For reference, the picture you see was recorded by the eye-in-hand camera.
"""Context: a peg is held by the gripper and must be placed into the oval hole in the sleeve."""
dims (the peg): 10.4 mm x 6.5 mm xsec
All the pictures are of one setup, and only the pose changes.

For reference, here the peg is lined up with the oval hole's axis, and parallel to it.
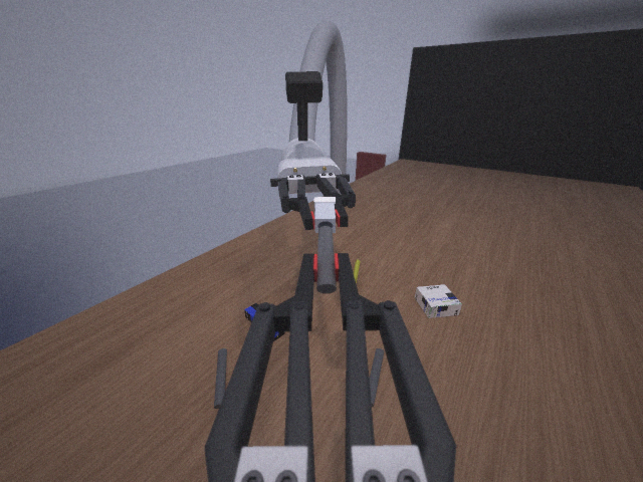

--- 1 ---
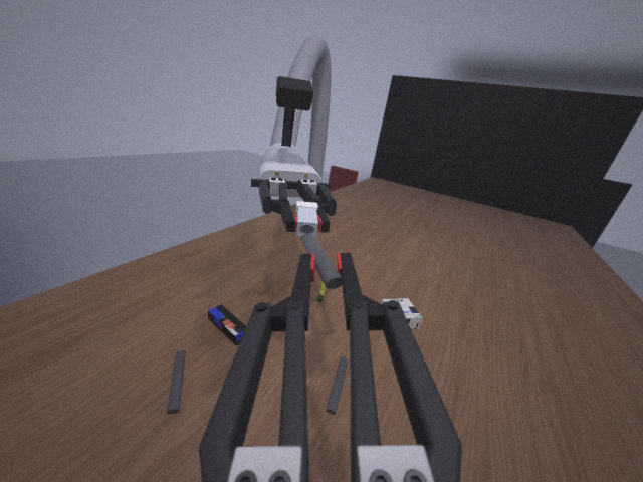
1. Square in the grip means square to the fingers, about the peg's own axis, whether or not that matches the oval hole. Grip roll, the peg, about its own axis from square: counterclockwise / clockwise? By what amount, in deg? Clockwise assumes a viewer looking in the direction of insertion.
11° counterclockwise

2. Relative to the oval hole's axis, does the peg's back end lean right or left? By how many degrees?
11° right

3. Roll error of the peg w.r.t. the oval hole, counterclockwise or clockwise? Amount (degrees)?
18° counterclockwise

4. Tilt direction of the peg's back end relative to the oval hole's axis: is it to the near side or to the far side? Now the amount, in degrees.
5° to the near side
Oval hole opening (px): (307, 229)
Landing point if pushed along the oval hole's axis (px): (307, 231)
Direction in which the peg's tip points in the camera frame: [-0.25, -0.35, 0.90]

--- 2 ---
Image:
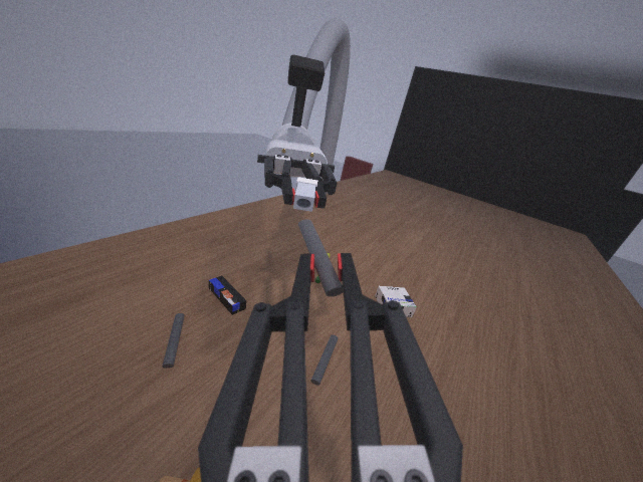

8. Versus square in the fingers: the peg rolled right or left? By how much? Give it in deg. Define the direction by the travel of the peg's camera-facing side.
1° right

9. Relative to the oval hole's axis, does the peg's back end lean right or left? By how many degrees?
17° right

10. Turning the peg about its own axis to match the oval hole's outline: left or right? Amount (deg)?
11° right

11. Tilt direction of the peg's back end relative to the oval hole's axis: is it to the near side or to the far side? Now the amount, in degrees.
5° to the far side
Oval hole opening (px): (303, 203)
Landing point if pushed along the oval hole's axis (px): (306, 209)
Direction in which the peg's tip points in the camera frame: [-0.27, -0.57, 0.77]

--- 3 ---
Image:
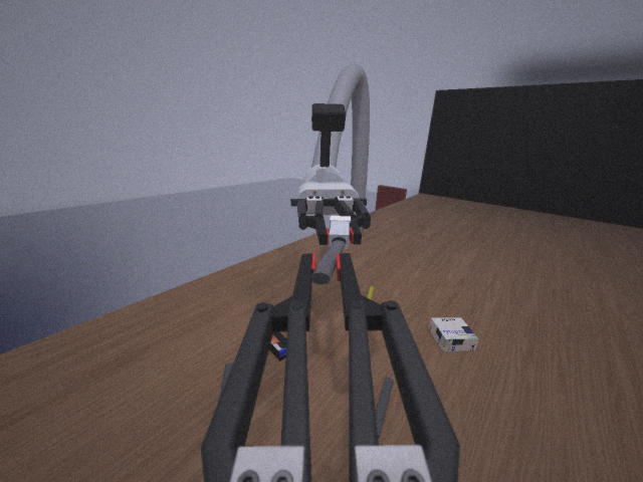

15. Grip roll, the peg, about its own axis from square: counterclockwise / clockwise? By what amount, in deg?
1° clockwise

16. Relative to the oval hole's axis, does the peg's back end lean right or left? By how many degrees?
6° left

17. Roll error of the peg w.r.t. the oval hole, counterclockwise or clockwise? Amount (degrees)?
2° counterclockwise

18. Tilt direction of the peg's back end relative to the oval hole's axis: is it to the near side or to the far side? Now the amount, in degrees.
8° to the near side
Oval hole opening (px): (338, 241)
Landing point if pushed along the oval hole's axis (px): (339, 239)
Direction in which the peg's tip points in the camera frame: [0.19, -0.24, 0.95]

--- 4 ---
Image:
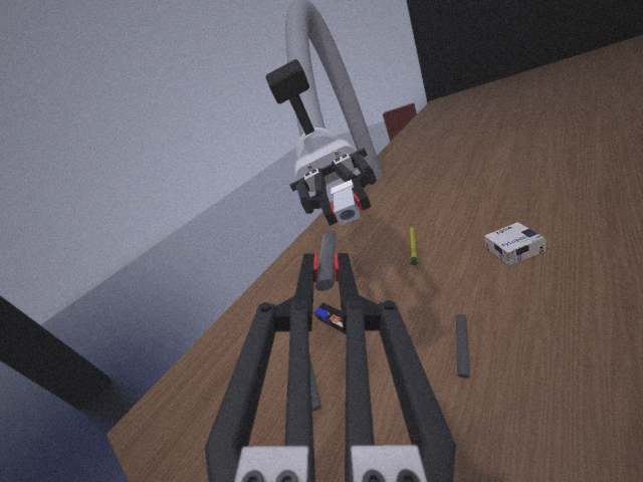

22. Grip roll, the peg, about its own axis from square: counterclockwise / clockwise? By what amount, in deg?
22° counterclockwise

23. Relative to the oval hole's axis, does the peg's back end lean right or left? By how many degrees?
1° left

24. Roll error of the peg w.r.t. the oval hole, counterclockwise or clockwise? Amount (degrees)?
1° clockwise

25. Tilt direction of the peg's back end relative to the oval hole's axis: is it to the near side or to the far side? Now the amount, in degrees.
9° to the near side
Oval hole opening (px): (347, 215)
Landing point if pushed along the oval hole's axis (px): (329, 234)
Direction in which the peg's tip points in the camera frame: [0.06, -0.39, 0.92]
